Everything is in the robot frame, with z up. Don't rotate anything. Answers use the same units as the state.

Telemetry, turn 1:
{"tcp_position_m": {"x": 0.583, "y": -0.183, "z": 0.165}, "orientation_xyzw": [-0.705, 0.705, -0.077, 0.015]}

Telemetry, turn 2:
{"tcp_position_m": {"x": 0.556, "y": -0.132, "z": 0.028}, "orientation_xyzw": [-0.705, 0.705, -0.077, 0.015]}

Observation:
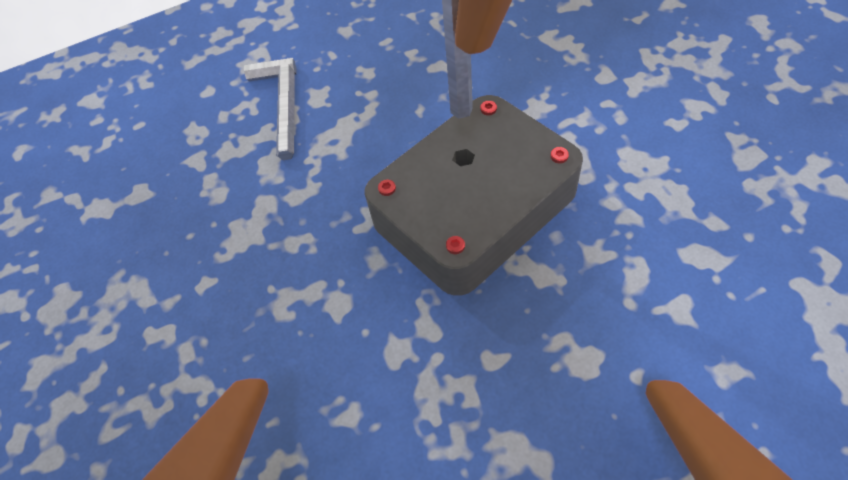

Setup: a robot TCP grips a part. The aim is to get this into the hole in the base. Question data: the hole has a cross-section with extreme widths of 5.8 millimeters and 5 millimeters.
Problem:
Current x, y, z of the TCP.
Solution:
{"x": 0.556, "y": -0.132, "z": 0.028}

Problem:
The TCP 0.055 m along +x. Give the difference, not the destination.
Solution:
{"x": 0.055, "y": 0.000, "z": 0.000}

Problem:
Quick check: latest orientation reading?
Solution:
[-0.705, 0.705, -0.077, 0.015]

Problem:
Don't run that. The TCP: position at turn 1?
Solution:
{"x": 0.583, "y": -0.183, "z": 0.165}
